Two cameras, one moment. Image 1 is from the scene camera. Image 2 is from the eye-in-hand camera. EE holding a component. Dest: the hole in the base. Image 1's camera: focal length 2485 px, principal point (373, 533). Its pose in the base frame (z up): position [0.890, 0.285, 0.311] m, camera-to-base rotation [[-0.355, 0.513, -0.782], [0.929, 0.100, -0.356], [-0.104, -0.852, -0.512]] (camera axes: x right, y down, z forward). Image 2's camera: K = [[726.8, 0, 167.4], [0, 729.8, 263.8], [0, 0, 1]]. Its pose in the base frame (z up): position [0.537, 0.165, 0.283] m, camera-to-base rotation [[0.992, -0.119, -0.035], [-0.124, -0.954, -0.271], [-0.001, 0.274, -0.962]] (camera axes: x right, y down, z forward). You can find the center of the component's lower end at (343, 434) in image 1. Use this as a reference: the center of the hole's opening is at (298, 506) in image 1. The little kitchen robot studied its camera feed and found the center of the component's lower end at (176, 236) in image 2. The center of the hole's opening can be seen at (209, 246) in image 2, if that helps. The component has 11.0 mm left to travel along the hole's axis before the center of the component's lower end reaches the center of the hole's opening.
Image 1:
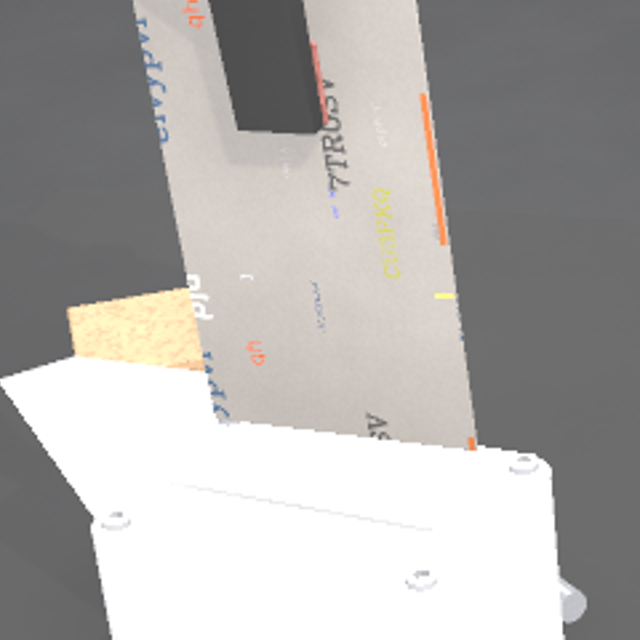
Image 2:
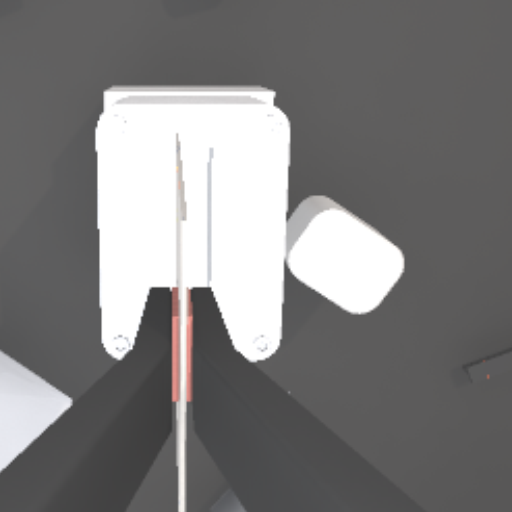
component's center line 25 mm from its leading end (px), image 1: (321, 308)
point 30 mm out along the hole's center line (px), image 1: (277, 358)
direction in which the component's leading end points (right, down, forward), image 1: [0.14, 0.86, 0.49]
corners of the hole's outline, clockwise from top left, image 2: (207, 151), (213, 151), (209, 335), (205, 335)
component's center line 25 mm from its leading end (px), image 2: (178, 266)
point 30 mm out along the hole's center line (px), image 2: (215, 278)
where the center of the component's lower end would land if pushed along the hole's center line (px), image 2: (176, 226)
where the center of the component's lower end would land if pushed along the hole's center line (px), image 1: (349, 486)

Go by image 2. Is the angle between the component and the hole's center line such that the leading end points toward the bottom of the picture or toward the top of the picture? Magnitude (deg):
2° up

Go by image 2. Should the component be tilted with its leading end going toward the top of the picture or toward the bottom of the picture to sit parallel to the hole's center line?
down

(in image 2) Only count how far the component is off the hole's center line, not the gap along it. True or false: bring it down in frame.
True

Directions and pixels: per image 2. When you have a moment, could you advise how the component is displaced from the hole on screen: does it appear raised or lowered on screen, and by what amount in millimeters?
Raised, 5.7 mm

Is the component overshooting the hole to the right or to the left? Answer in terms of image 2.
left

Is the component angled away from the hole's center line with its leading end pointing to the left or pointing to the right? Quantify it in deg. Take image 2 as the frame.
0°
